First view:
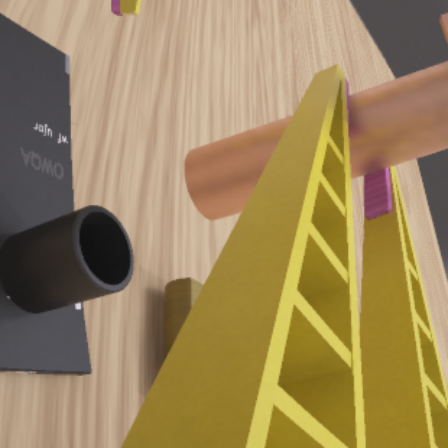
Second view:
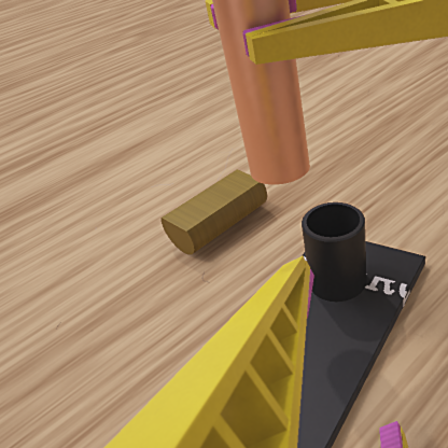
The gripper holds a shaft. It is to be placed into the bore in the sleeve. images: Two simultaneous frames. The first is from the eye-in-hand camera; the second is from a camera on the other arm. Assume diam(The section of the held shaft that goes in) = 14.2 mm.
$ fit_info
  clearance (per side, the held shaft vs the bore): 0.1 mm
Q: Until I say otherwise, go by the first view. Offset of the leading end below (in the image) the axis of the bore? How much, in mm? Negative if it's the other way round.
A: -5.0

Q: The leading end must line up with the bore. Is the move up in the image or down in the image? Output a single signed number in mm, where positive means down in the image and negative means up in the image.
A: +5.0

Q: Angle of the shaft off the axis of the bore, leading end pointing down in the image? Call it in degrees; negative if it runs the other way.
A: -3

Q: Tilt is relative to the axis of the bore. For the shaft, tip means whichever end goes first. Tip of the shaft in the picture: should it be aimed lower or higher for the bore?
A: lower

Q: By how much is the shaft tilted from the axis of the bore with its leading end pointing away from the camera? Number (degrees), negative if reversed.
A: -1

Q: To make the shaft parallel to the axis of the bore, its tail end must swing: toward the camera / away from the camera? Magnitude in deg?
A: 1° toward

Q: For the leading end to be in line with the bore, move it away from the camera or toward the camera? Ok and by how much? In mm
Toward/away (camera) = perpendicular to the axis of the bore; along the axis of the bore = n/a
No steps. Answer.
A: 11.2 mm toward

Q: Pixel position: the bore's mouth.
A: (105, 248)

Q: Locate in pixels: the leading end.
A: (204, 184)

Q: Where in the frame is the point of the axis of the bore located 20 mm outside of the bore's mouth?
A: (189, 219)

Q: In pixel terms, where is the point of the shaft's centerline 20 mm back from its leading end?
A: (299, 154)

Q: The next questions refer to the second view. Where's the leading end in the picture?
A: (280, 168)

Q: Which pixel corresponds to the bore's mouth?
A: (333, 220)

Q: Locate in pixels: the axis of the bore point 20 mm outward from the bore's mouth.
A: (327, 153)

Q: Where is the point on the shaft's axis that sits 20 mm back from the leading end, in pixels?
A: (265, 82)

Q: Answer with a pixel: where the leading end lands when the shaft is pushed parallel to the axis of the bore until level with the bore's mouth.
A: (290, 232)

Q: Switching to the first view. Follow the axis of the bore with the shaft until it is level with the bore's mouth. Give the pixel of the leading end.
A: (128, 212)
